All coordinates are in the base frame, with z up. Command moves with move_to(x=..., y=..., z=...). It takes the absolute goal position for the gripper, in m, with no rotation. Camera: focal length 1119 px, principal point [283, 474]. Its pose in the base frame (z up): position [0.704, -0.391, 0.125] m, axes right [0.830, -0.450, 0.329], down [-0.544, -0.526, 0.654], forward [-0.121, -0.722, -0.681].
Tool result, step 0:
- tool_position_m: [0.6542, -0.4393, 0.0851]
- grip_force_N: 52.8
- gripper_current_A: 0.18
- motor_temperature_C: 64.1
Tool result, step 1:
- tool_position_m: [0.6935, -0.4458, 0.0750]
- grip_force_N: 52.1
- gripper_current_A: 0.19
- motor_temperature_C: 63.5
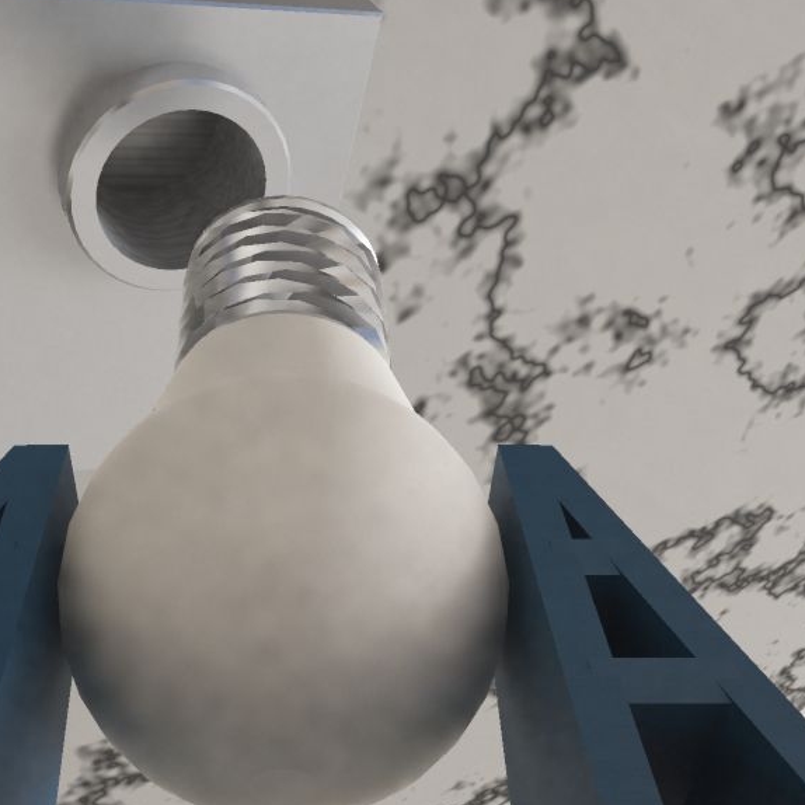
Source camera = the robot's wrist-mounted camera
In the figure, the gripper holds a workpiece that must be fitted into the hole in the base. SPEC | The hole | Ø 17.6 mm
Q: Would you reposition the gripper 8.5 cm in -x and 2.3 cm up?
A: move_to(x=0.6085, y=-0.4458, z=0.0980)

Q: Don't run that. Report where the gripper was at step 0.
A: [0.6542, -0.4393, 0.0851]
